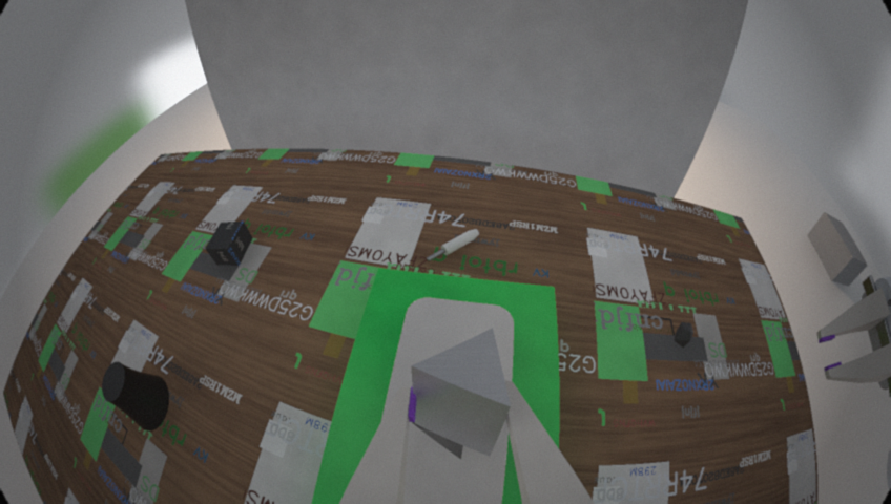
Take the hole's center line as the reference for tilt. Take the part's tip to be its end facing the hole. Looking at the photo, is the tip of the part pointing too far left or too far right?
It's pointing too far left.

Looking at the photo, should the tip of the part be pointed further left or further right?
It should be pointed further right.

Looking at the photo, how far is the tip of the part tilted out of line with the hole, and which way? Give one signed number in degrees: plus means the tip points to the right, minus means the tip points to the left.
-2°

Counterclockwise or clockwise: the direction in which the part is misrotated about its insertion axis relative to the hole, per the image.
counterclockwise

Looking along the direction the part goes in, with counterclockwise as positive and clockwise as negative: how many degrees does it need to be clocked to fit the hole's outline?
-11°

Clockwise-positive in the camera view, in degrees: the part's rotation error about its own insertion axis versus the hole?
-11°

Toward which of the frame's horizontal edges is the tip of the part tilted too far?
Toward the bottom edge

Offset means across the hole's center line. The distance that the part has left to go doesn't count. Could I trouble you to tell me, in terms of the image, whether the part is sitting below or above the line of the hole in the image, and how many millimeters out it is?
Below, 3 mm

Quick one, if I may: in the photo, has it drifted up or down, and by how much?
Down, 3 mm

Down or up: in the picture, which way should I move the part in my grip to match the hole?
up

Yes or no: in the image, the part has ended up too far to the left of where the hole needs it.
No

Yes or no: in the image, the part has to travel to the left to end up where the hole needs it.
Yes
